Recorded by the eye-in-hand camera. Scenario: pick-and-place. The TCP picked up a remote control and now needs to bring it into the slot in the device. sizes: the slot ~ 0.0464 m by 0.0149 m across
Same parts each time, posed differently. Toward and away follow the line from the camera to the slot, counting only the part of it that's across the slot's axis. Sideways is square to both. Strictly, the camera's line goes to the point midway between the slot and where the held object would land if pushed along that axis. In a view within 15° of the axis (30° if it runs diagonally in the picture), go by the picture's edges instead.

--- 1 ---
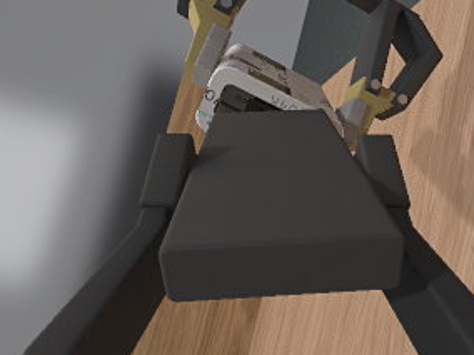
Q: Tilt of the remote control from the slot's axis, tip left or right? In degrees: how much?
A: left, 1.4 degrees
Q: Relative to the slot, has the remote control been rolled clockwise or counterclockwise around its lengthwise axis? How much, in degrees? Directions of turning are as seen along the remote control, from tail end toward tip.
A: counterclockwise, 29.1 degrees
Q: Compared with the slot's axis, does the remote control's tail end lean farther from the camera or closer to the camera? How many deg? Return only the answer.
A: closer, 1.8 degrees
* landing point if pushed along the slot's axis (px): (269, 123)

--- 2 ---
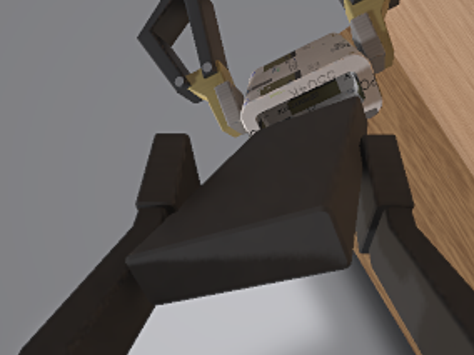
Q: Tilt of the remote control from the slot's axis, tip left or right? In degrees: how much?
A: right, 12.4 degrees
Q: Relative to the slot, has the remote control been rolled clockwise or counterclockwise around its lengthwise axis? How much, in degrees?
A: clockwise, 2.3 degrees
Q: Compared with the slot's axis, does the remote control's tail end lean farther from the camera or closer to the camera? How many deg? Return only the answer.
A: closer, 7.2 degrees
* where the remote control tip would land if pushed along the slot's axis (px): (307, 116)

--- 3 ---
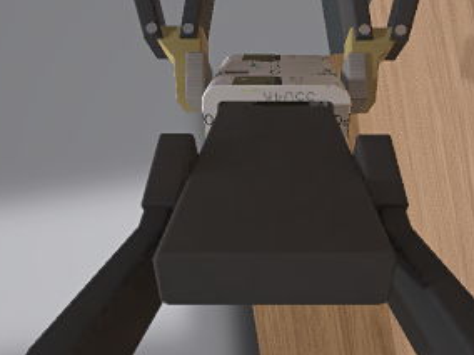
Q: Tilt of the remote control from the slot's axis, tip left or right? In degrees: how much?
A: 0.0 degrees
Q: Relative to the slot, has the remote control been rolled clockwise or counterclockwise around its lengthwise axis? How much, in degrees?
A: 0.0 degrees
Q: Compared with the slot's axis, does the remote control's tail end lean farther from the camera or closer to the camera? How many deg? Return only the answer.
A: 0.0 degrees
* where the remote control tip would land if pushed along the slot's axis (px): (275, 119)

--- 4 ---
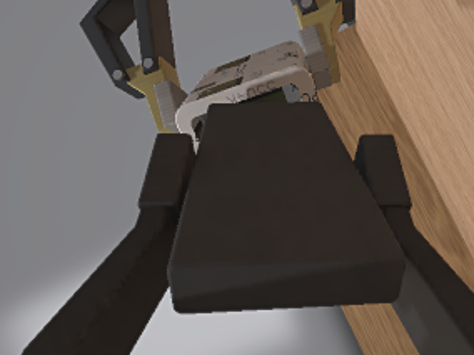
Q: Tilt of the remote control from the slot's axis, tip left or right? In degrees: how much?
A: left, 4.4 degrees
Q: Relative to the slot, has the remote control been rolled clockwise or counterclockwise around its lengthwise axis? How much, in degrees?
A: clockwise, 19.7 degrees
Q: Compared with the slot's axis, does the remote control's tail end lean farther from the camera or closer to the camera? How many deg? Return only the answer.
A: farther, 0.9 degrees
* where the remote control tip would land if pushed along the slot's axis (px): (266, 113)

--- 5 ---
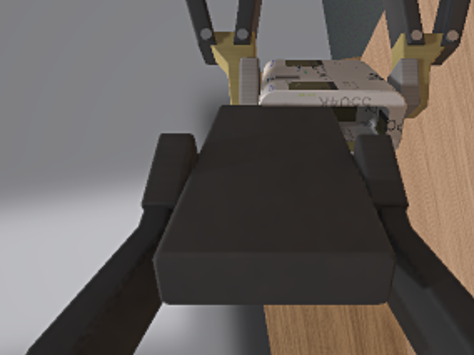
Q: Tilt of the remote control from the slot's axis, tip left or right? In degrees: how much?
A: right, 0.1 degrees
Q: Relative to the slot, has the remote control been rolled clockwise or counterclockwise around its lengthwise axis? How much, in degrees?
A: 0.0 degrees
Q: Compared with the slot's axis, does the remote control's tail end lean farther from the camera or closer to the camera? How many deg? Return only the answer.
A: farther, 0.5 degrees
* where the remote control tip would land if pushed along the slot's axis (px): (275, 119)

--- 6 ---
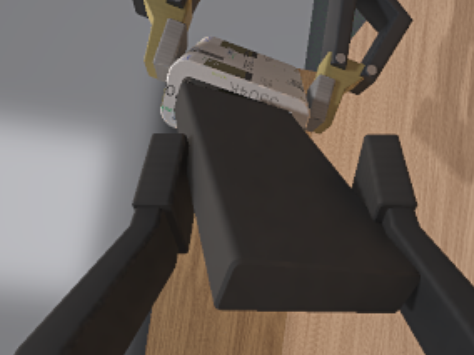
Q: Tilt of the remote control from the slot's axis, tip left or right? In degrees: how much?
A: left, 17.6 degrees
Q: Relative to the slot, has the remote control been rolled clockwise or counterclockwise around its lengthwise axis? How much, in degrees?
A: clockwise, 1.2 degrees
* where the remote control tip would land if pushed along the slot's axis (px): (236, 105)

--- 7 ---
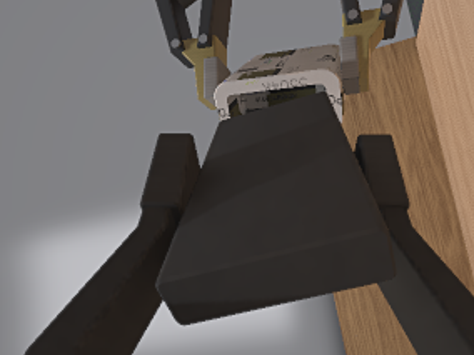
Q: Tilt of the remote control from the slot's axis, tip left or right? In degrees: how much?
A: left, 8.7 degrees
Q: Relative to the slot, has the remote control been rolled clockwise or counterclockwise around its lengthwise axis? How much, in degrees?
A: counterclockwise, 6.7 degrees
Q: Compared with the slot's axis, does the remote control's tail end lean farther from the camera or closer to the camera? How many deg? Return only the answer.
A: closer, 5.6 degrees
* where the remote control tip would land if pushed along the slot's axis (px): (286, 101)

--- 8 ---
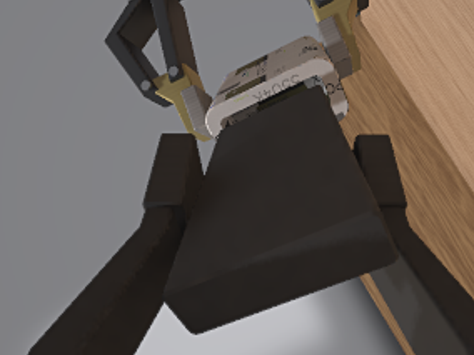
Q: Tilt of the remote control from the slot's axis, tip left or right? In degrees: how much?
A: left, 0.3 degrees
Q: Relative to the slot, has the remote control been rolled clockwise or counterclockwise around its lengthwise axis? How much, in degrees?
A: 0.0 degrees
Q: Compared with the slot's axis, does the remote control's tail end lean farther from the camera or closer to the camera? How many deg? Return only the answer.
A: closer, 0.2 degrees
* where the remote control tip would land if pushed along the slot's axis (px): (274, 113)
